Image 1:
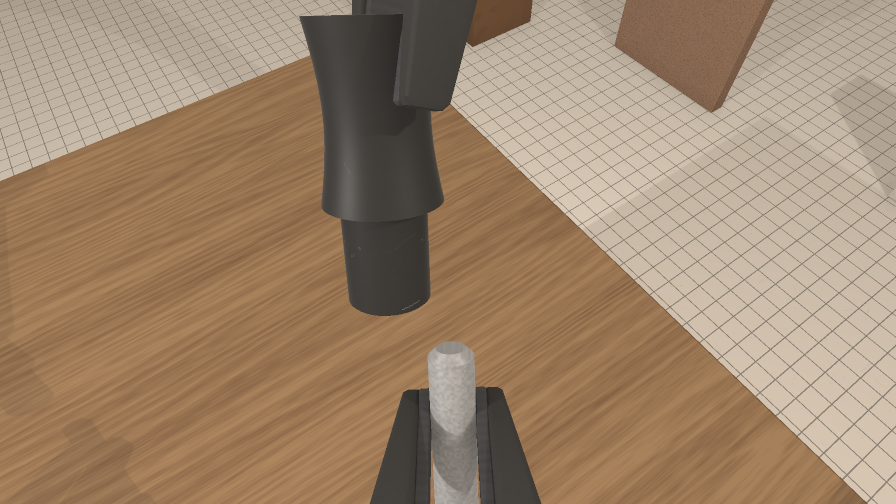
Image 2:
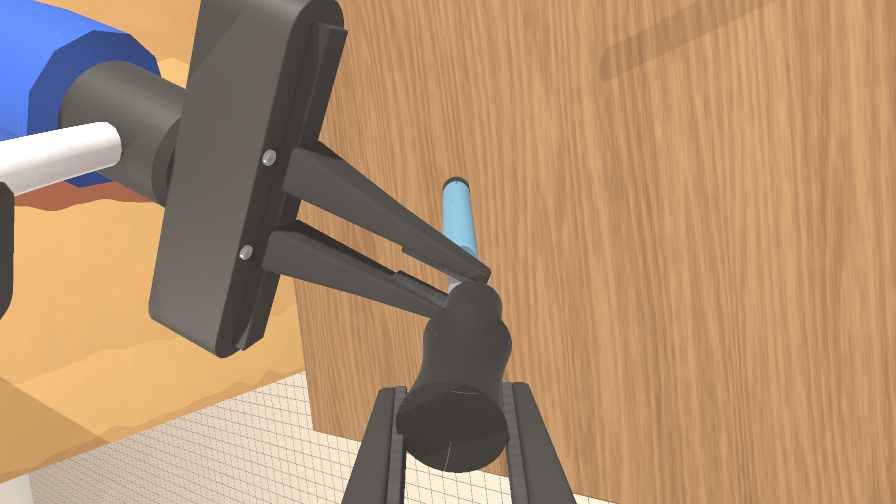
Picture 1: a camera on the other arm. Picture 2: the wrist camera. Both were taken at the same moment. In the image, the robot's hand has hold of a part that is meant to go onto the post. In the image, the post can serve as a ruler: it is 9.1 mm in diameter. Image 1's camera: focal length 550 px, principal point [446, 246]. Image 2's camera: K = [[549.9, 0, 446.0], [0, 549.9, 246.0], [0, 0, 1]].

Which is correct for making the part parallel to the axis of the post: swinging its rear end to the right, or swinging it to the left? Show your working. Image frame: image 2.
Leading end at [473, 306]
30 mm back along its center line: [461, 372]
If it were straight, that would be at [480, 377]
The difference has a component of 19.0 px to the left
At about 4.7 px/mm, that's 19.0 / 4.7 = 4.0 mm
Its rear end leans asin(4.0 / 30) = 8° that way, so its leading end points to the right
=> Right
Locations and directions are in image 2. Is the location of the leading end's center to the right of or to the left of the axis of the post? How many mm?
Right, 2.9 mm
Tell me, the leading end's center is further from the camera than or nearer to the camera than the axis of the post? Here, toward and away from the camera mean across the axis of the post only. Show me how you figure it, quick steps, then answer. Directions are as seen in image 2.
Image 2: leading end at [473, 306], post at [464, 317]
Image 1: leading end at [390, 296], post at [450, 347]
Let g be the gap along the axis, d the offset away from image 2's camera, and s the offset to the right in image 2
s ≈ 2.9 mm
In image 2 it looks -2.9 mm out along the axis: 0.52 g + 0.85 d - 0.01 s = -2.9
In image 1 it looks 9.7 mm out along the axis: 0.9 g + 0.18 d + 0.39 s = 9.7
Solving: g = 11.6 mm, d = -10.5 mm
=> Nearer
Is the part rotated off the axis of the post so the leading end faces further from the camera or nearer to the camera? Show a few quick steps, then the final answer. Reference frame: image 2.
Leading end at [473, 306]
30 mm back along its center line: [461, 372]
If it were straight, that would be at [480, 377]
The difference has a component of 5.3 px nearer to the camera
At about 3.84 px/mm, that's 5.3 / 3.84 = 1.4 mm
Its rear end leans asin(1.4 / 30) = 3° that way, so its leading end points further from the camera
=> Further
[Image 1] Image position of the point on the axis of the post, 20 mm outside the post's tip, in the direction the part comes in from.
[446, 247]
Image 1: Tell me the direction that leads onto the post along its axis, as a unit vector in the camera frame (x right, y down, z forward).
[0.04, 0.96, 0.26]
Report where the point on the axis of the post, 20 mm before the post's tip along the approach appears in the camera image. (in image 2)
[466, 358]
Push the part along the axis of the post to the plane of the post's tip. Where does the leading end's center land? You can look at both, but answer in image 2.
[471, 285]
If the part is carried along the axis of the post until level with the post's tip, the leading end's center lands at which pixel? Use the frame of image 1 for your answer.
[394, 353]
